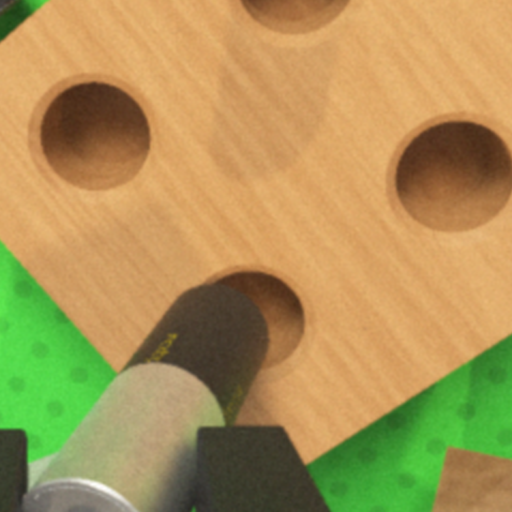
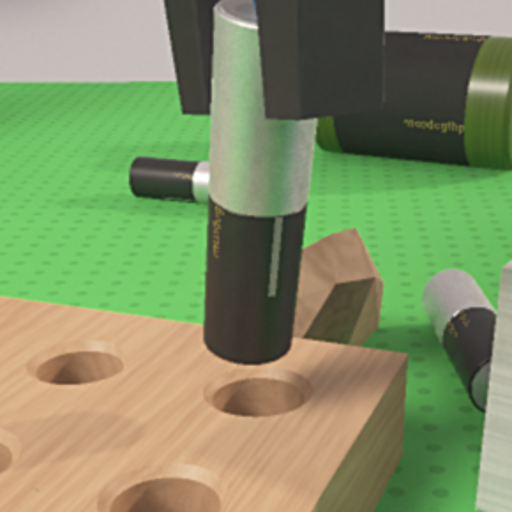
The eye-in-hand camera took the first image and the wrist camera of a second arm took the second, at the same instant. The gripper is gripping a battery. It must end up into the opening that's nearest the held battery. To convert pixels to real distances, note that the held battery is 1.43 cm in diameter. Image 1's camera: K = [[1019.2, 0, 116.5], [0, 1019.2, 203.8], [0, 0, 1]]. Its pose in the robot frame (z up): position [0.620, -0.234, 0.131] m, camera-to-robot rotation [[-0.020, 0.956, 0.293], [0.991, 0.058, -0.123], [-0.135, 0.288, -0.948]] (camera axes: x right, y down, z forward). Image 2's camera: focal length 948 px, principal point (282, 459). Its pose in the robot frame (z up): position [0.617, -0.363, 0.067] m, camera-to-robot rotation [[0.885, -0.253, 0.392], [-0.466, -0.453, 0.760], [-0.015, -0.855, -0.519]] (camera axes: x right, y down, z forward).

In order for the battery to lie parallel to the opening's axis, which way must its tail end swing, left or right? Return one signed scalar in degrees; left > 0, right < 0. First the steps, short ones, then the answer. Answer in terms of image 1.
Tip at (217, 332)
30 mm back along its center line: (149, 442)
If it were straight, that would be at (205, 448)
The difference has a component of 56.1 px left
At about 9.41 px/mm, that's 56.1 / 9.41 = 6.0 mm
Its tail end leans asin(6.0 / 30) = 12° that way, so its tip points right
=> -12
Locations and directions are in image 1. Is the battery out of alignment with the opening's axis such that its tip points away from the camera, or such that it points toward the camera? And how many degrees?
Toward, 1 deg
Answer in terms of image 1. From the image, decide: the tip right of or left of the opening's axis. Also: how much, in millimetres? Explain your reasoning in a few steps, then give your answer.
Tip at (217, 332), opening at (250, 325)
Gap along the axis ≈ 11.8 mm
Pushed straight in, it lands at (220, 299)
Its miss has a component of 31.2 px left
Scale that way ≈ 6.95 px/mm
Offset = 31.2 / 6.95 = 4.5 mm
=> Left, 4.5 mm
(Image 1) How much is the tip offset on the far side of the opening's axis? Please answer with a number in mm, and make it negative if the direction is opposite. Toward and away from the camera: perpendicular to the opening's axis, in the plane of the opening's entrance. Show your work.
Image 1: tip at (217, 332), opening at (250, 325)
Image 2: tip at (247, 341), opening at (258, 390)
Let g be the gap along the axis, d the offset away from image 1's camera, and s the offset to the right in image 1
s ≈ -4.5 mm
In image 1 it looks 1.1 mm out along the axis: 0.4 g + 0.92 d + 0.03 s = 1.1
In image 2 it looks 7.9 mm out along the axis: 0.89 g + 0.2 d + 0.41 s = 7.9
Solving: g = 11.8 mm, d = -3.8 mm
=> -3.8
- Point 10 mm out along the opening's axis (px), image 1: (249, 355)
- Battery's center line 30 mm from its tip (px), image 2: (260, 161)
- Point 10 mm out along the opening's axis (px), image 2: (256, 336)
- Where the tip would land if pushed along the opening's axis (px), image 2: (249, 406)
